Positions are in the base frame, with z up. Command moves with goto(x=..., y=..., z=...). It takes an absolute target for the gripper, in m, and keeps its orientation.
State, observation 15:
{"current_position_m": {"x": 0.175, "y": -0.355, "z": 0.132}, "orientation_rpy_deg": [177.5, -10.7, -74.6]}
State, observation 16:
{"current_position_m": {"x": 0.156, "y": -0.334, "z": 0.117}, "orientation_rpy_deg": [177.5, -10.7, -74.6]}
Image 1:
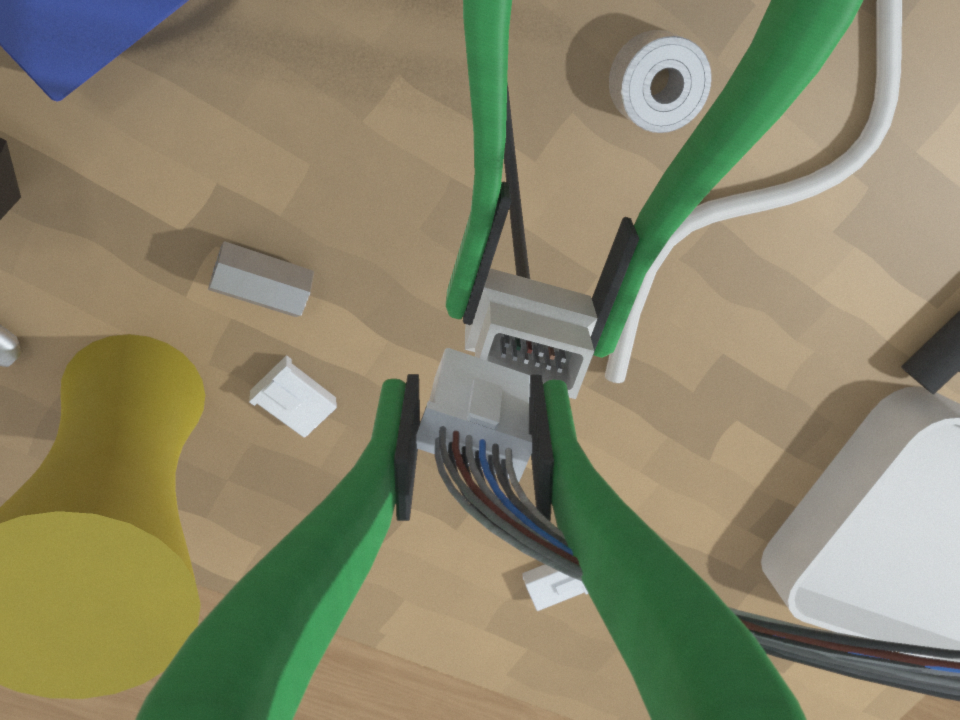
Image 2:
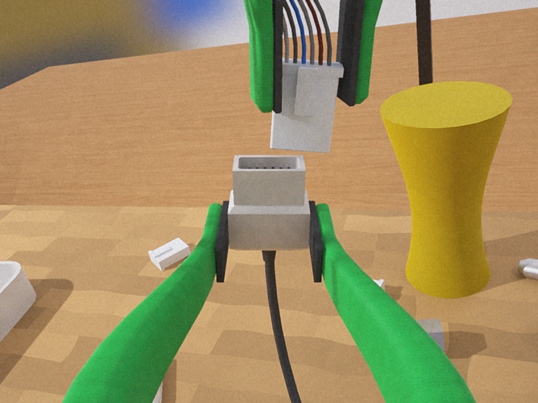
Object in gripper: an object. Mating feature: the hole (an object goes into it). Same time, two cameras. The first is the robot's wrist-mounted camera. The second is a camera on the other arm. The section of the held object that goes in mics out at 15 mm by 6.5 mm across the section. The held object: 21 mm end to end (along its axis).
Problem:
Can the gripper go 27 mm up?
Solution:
goto(x=0.156, y=-0.334, z=0.144)
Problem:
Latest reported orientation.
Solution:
[177.5, -10.7, -74.6]
